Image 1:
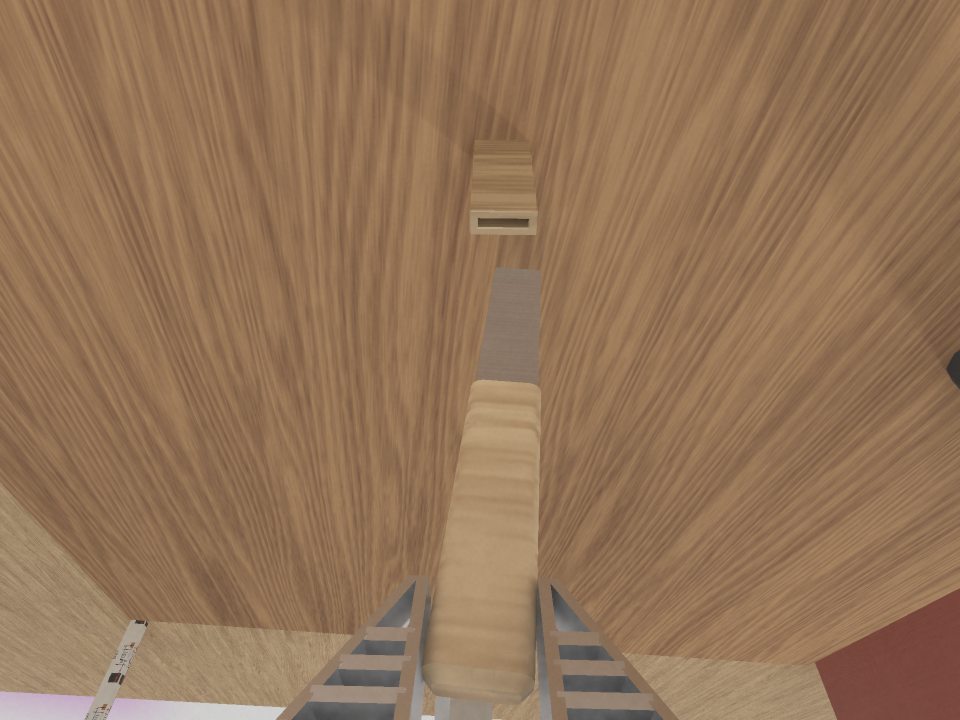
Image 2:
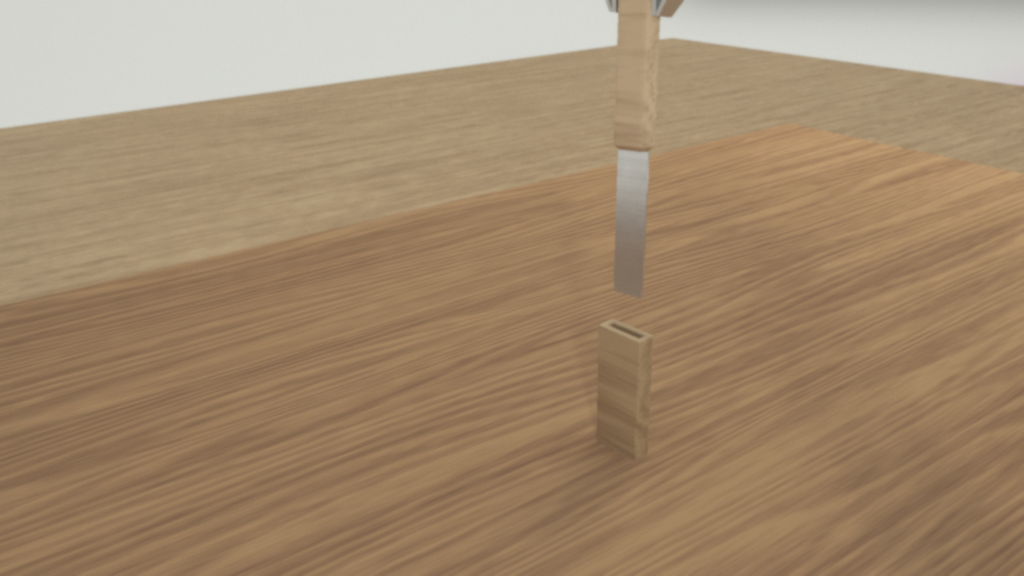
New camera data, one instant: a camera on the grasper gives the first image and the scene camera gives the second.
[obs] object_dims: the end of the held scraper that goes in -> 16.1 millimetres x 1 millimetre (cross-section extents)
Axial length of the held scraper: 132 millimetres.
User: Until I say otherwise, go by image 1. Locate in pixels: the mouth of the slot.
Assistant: (503, 223)
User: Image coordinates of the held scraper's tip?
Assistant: (518, 269)
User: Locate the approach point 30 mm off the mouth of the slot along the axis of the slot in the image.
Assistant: (504, 270)
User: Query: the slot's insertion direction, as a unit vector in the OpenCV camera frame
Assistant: [0.02, -0.70, 0.71]
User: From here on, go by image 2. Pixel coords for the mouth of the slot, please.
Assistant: (625, 329)
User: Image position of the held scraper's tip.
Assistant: (627, 294)
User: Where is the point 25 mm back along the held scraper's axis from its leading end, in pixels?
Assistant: (630, 238)
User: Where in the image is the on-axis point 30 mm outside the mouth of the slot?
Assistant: (627, 269)
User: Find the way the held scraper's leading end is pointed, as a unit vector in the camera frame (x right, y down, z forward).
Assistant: [0.00, 0.96, 0.29]
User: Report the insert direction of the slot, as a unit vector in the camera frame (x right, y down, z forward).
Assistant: [0.02, 0.91, 0.41]
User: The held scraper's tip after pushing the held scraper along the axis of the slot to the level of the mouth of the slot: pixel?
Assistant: (626, 337)
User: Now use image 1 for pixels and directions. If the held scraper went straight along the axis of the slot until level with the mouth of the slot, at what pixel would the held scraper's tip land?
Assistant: (516, 236)
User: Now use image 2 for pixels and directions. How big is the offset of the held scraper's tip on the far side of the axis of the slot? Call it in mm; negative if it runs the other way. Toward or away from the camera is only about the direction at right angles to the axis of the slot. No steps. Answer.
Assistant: -7.4
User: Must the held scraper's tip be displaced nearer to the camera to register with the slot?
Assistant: No
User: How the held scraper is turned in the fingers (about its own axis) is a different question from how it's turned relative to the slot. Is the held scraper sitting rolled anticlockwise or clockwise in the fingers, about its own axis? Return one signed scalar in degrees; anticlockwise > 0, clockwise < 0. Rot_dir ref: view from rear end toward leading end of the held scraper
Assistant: -0.3
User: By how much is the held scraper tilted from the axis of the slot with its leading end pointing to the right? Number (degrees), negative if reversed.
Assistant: -0.1
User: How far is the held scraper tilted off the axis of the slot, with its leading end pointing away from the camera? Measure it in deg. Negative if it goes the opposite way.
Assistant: -7.7
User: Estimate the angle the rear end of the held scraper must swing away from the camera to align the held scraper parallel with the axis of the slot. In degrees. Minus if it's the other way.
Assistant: -7.7
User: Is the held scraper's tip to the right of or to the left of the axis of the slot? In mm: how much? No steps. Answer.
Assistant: 0.4 mm right
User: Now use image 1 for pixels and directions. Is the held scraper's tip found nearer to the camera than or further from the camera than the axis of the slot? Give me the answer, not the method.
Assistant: Further
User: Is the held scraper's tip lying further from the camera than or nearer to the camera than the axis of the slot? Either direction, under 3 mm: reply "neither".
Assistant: Further
